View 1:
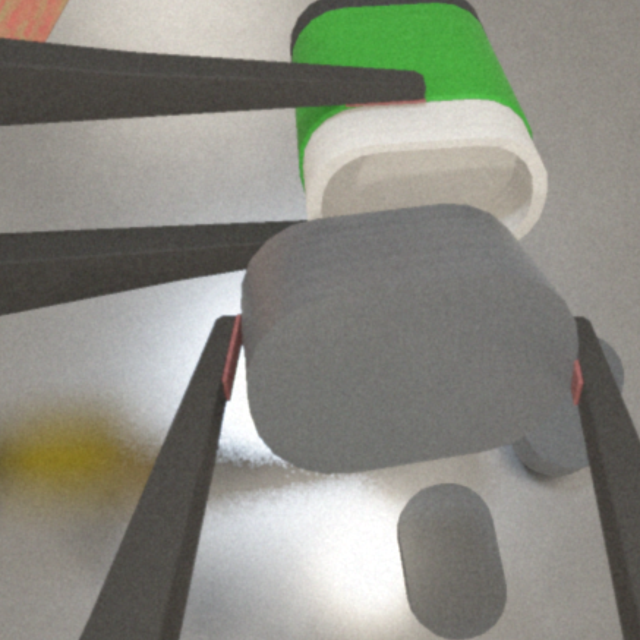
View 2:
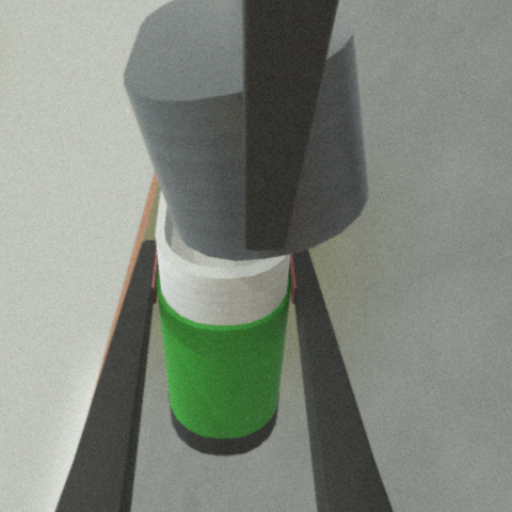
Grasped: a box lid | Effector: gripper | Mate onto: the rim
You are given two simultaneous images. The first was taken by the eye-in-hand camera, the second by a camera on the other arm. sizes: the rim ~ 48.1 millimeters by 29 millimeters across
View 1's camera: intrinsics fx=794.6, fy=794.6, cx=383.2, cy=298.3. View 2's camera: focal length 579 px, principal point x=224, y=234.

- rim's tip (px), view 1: x=428, y=204
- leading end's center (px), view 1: x=384, y=294
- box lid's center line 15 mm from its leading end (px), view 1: x=400, y=336
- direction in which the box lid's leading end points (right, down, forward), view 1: [-0.18, -0.49, 0.85]
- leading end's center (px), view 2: x=265, y=168
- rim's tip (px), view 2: x=223, y=200
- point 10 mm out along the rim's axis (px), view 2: x=223, y=164
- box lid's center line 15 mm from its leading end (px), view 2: x=249, y=97
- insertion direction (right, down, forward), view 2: [0.00, 0.74, 0.67]
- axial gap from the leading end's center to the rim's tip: 16.7 mm
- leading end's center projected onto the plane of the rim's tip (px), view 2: x=261, y=232
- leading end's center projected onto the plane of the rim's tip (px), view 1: x=374, y=239
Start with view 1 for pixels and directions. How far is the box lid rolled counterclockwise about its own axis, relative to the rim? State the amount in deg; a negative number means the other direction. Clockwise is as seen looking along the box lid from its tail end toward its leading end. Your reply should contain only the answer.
0
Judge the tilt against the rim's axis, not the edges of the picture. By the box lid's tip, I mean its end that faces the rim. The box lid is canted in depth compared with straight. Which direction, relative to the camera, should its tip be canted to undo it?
Toward the camera
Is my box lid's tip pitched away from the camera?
Yes.
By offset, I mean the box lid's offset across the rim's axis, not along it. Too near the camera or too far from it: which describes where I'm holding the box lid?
Too far from it.
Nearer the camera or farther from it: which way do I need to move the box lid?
Nearer the camera.
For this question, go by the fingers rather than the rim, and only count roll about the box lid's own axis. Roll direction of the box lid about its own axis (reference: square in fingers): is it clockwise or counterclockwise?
counterclockwise
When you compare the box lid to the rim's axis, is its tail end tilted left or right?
right
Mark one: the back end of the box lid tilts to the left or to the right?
right
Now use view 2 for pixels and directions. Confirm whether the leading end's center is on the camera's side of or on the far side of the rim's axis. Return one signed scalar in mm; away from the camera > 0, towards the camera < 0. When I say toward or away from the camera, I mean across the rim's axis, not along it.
-10.4
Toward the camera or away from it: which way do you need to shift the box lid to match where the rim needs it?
Away
